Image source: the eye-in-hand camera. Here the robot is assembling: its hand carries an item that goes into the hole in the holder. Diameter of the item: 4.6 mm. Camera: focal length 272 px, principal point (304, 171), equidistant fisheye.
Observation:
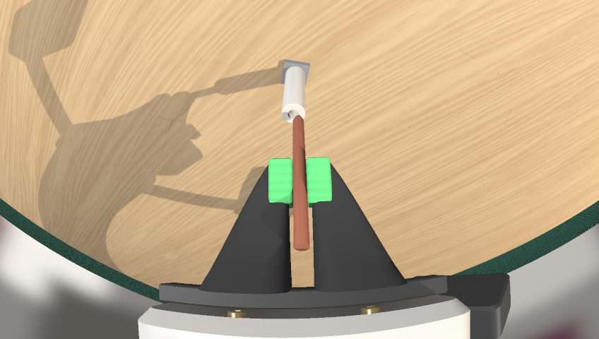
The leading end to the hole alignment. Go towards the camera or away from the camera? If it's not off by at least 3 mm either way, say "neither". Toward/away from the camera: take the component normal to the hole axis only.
neither

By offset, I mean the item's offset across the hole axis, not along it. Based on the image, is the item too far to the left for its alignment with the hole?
No

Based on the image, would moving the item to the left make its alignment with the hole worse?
No

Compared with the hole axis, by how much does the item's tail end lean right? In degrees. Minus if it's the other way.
+1.4
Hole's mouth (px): (293, 114)
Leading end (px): (298, 117)
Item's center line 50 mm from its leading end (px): (300, 216)
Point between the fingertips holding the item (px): (299, 161)
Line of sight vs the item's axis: 36.6°
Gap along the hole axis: 2.4 mm
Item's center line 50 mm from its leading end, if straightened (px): (296, 215)
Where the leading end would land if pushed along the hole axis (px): (298, 114)
